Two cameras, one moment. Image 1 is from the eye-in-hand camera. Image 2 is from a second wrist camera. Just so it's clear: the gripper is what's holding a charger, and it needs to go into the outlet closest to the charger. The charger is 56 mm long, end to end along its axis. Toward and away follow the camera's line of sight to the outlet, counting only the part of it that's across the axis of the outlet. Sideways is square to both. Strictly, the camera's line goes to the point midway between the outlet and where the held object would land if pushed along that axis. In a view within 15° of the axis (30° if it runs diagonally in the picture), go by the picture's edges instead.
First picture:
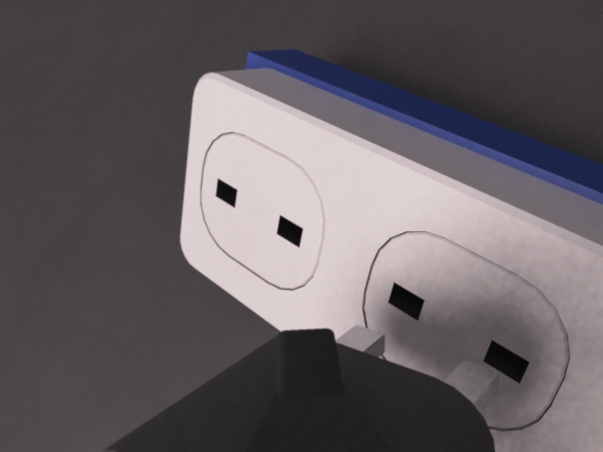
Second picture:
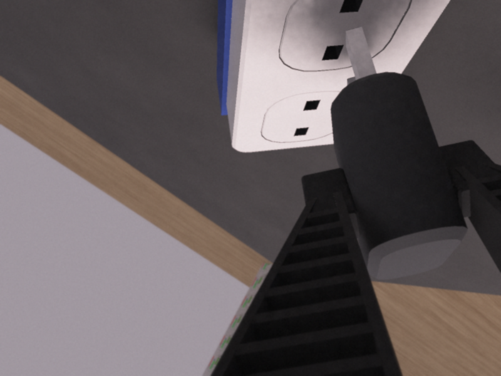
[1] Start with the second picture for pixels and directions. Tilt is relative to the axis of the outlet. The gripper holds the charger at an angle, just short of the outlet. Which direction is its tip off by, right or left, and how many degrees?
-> Left, 3.1 degrees
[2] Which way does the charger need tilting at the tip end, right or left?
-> Right
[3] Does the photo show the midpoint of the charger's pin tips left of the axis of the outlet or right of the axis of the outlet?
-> Right
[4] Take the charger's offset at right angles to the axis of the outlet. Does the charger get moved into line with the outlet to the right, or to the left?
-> left
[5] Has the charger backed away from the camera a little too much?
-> Yes
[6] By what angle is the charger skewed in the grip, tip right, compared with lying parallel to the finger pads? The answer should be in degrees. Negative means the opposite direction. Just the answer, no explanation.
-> -1.4
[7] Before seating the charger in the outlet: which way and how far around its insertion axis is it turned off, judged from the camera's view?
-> counterclockwise 15.0°
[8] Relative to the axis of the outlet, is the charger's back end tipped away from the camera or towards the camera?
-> Towards
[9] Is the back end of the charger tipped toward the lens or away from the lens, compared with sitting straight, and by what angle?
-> Toward the lens, 2.7°
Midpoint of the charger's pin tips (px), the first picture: (423, 354)
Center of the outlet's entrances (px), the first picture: (453, 330)
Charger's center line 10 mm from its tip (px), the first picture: (395, 381)
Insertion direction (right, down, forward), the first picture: [0.66, -0.24, 0.71]
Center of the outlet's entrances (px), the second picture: (341, 29)
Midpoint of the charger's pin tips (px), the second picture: (353, 60)
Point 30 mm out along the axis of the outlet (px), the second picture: (364, 128)
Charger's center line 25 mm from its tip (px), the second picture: (377, 141)
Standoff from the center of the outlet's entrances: 10 mm
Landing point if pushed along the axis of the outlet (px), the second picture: (346, 30)
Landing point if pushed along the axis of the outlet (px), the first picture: (449, 334)
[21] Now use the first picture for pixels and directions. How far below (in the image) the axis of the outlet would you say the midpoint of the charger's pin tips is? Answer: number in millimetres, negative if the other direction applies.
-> 0
